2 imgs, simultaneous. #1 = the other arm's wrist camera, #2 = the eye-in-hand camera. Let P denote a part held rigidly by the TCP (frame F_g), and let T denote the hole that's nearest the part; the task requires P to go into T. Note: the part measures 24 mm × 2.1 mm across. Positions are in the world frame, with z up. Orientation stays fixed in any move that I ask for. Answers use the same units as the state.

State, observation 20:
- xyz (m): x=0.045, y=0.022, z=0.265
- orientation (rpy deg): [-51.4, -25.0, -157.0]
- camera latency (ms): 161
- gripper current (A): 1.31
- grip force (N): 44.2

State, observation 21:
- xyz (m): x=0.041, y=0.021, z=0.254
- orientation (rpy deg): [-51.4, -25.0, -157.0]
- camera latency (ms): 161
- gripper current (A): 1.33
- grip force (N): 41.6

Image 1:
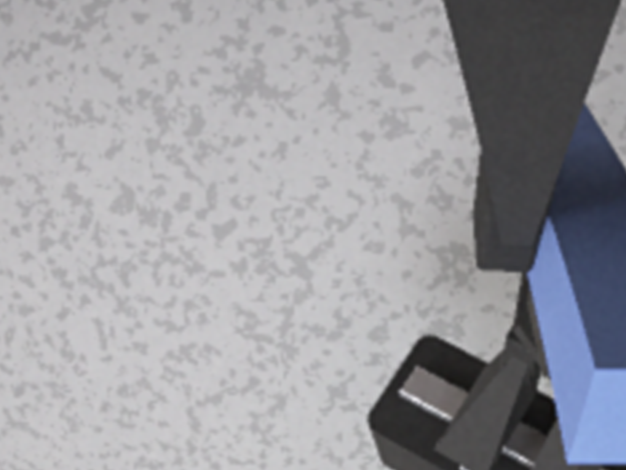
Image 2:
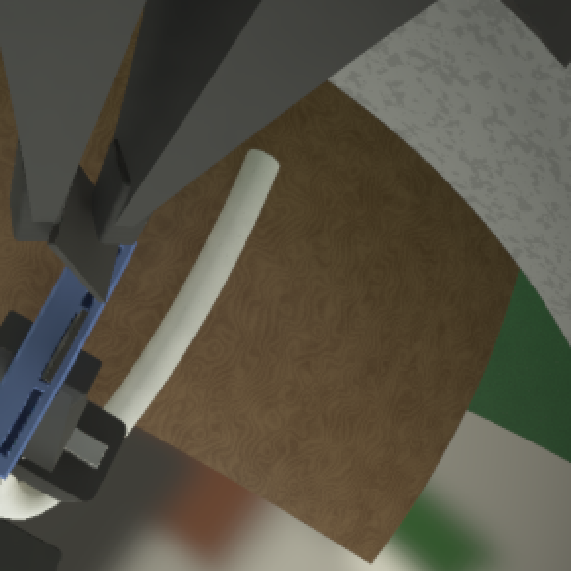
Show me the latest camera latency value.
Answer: 161 ms
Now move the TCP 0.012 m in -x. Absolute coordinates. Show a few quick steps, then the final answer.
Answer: Now at x=0.041, y=0.021, z=0.254
Move by x=-0.012, y=0.000, z=0.000
x: 0.041 - 0.012 = 0.029
y: 0.021 + 0.000 = 0.021
z: 0.254 + 0.000 = 0.254
Answer: x=0.029, y=0.021, z=0.254
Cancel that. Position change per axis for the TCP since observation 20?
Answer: x=-0.004, y=-0.001, z=-0.011
